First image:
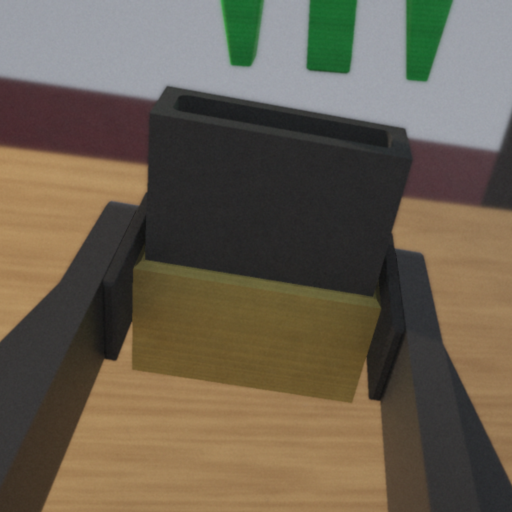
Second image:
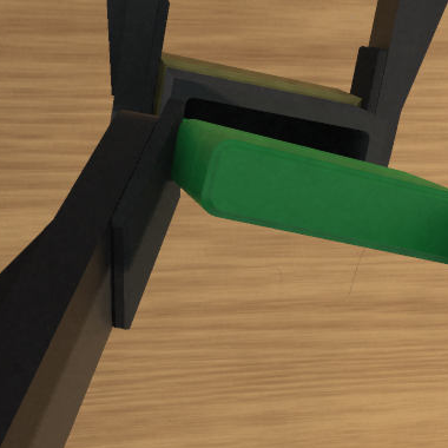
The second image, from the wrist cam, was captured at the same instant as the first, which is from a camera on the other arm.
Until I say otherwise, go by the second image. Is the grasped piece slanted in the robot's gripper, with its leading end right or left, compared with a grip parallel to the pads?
Left

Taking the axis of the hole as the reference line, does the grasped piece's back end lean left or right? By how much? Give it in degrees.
7° right

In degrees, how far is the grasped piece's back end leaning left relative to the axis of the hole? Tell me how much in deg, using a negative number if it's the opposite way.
-7

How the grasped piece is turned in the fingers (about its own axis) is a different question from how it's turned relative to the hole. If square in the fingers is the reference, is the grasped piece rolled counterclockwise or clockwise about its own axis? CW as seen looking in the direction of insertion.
Clockwise

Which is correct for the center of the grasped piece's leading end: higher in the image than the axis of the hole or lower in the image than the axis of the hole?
Lower

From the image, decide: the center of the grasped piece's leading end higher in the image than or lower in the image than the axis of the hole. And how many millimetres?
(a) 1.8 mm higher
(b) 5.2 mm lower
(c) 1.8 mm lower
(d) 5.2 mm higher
c

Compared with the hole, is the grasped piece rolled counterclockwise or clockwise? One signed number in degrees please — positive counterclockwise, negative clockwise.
-4

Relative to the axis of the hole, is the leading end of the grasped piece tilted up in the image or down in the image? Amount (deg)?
1° down

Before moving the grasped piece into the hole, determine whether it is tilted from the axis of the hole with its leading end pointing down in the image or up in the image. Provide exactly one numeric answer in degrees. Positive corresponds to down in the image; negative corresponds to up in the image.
1
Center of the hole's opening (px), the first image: x=285, y=120
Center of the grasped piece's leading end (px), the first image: x=329, y=67
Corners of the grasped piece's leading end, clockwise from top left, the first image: x=236, y=52, x=426, y=68, x=428, y=82, x=229, y=65
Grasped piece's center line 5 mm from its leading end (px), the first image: x=331, y=30
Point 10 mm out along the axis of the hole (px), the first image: x=296, y=50
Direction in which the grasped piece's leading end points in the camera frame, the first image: [-0.04, 0.77, 0.64]
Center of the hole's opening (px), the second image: x=278, y=134
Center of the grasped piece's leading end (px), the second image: x=252, y=153
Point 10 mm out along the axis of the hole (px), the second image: x=288, y=143
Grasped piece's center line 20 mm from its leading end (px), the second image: x=289, y=173
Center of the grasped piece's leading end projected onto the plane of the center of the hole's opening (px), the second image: x=246, y=146
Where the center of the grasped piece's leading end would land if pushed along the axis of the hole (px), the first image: x=319, y=119
